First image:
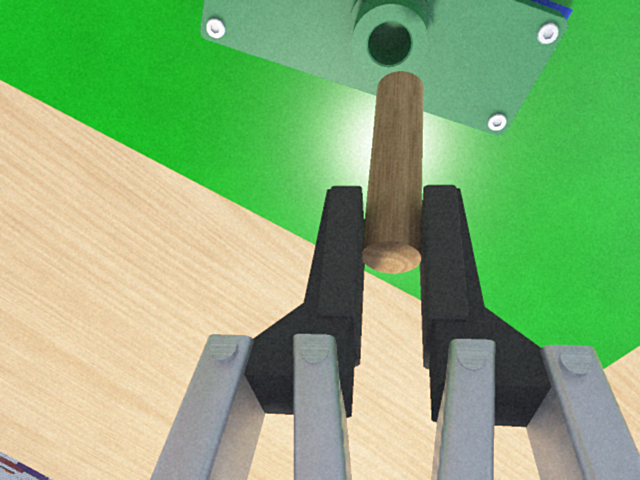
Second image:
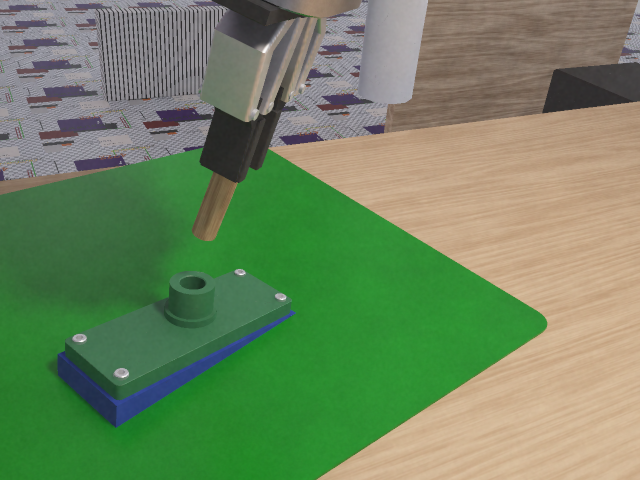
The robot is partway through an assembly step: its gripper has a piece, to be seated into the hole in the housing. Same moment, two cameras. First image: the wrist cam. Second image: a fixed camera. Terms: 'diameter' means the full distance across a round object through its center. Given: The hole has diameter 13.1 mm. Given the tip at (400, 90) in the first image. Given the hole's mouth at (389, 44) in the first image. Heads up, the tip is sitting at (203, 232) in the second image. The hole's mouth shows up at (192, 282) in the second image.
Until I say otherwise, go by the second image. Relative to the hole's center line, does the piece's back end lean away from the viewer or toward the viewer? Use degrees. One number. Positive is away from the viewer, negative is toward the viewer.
-9
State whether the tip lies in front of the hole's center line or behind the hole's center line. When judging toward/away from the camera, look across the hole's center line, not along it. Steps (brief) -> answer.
The second image: tip at (203, 232), hole at (192, 282)
The first image: tip at (400, 90), hole at (389, 44)
Let g be the gap along the axis, d the offset away from the second image's camera, and s the offset to the right in the second image
s ≈ 3.7 mm
In the second image it looks 24.6 mm out along the axis: 0.85 g + 0.52 d = 24.6
In the first image it looks 3.0 mm across the axis (right is positive): 0.89 d + 0.46 s = 3.0
Solving: g = 28.0 mm, d = 1.5 mm
Answer: behind
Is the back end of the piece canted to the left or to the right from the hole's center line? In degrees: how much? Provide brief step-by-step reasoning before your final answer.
Tip at (203, 232)
30 mm back along its center line: (222, 184)
If it were straight, that would be at (208, 176)
The difference has a component of 15.0 px to the right
At about 2.15 px/mm, that's 15.0 / 2.15 = 7.0 mm
Its back end leans asin(7.0 / 30) = 13° that way, so its tip points to the left
Answer: right, 13°
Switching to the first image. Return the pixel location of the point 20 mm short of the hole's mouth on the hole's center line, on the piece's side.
(388, 69)
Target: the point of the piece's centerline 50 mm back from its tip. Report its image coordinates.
(391, 248)
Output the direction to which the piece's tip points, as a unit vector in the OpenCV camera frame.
[0.12, -0.82, 0.56]
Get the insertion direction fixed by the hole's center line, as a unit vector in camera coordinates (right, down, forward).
[0.11, -0.63, 0.77]
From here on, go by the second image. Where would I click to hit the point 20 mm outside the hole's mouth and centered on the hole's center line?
(195, 247)
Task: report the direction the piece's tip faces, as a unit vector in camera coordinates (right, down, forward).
[-0.39, 0.75, 0.53]
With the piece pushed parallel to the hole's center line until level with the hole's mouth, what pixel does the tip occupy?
(200, 281)
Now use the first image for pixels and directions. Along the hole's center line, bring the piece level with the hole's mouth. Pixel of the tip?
(399, 52)
